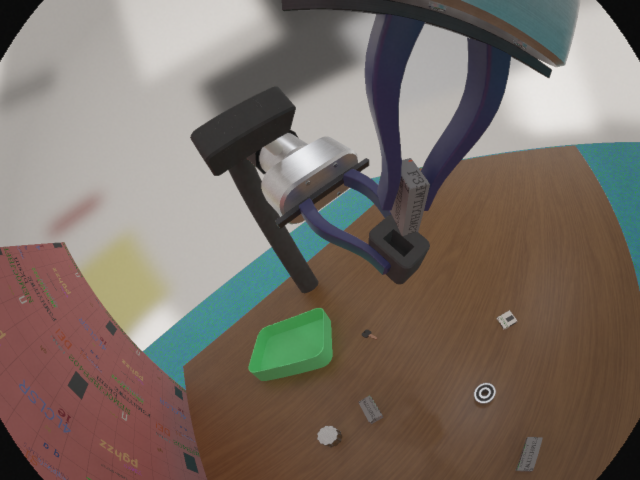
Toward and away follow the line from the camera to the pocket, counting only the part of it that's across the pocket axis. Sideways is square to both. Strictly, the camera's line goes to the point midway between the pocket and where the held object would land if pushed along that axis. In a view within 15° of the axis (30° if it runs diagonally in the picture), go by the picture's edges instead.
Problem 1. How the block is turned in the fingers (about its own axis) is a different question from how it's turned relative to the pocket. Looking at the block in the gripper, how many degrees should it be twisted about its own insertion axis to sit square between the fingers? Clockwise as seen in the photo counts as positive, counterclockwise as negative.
10°
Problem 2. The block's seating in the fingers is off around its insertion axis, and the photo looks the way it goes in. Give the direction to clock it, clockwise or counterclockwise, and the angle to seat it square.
clockwise, 10°
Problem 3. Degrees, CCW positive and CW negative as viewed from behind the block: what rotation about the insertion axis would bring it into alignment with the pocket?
27°
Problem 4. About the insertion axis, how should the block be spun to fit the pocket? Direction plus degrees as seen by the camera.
CCW 27°
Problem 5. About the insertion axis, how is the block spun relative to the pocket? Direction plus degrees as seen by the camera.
CW 27°
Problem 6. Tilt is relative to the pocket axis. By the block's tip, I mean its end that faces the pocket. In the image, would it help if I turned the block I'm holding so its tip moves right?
No
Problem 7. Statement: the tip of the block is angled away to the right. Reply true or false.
true
